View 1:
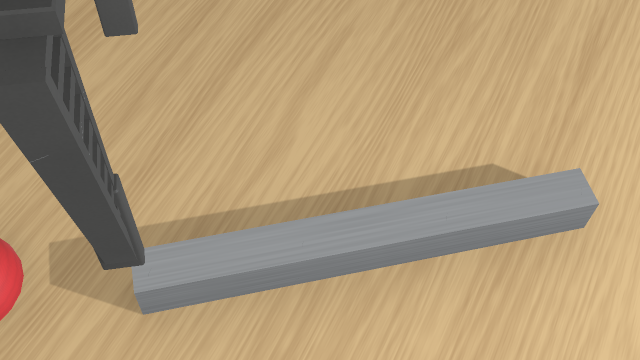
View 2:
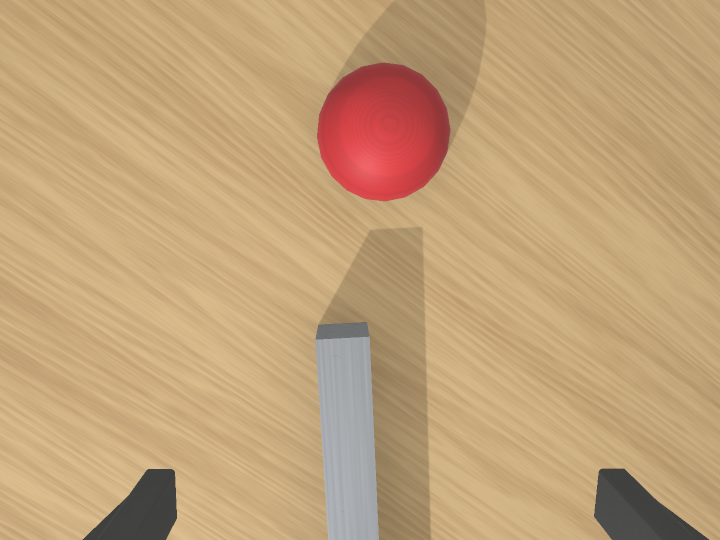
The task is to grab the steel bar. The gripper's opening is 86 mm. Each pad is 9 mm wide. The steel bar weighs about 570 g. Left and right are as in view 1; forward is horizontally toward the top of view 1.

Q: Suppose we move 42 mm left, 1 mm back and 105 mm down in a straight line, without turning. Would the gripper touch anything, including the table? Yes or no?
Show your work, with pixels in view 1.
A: Path of the gripper's tip: (122, 131) to (72, 284)
Height above the table: 92 mm to -13 mm
After 100 mm, a finger hits the table at (68, 178).
Answer: Yes
